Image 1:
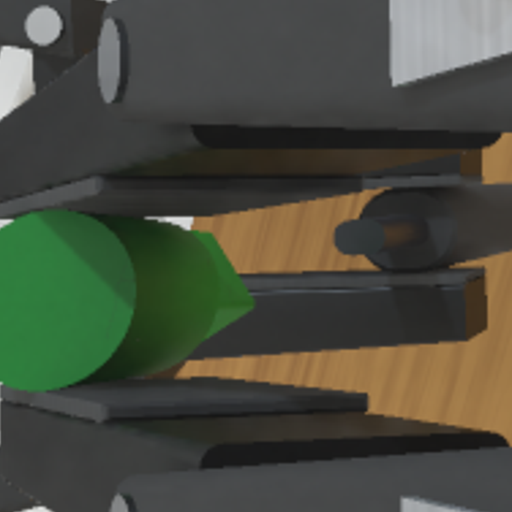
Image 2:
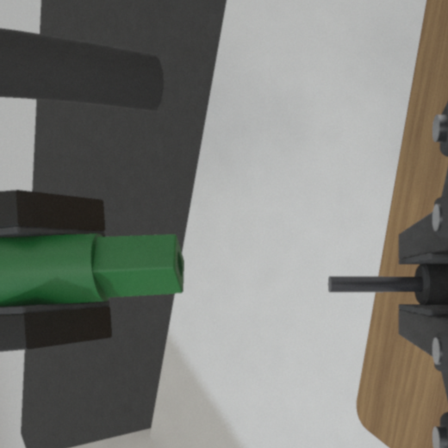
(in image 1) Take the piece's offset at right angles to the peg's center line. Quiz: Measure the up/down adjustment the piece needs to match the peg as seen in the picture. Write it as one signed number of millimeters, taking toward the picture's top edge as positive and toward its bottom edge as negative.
+2.9 mm
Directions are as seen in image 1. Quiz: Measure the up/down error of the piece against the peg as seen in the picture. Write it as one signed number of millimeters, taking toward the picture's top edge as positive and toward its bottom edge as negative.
-2.9 mm
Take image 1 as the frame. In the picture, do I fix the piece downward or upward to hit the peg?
Fix it upward in the picture.
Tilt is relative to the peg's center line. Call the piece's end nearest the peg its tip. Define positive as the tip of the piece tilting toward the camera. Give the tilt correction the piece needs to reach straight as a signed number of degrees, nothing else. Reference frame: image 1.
3
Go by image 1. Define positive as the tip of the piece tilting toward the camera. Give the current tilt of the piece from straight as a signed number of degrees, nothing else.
-3
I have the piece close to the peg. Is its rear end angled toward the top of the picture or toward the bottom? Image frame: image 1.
Top
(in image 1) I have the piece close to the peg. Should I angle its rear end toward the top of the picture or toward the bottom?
Bottom
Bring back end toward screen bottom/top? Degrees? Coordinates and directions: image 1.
Toward screen bottom, 3°
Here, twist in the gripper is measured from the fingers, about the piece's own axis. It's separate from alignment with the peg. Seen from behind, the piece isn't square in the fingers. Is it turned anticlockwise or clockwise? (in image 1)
anticlockwise
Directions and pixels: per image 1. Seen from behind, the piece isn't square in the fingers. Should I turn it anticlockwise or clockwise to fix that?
clockwise
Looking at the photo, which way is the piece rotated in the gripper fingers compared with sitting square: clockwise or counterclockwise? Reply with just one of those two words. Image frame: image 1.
counterclockwise
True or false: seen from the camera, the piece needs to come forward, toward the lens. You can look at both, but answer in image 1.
True
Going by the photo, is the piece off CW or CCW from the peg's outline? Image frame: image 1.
It's off 31° CCW.
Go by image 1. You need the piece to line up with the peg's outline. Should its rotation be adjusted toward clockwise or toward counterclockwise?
It should be adjusted toward clockwise.
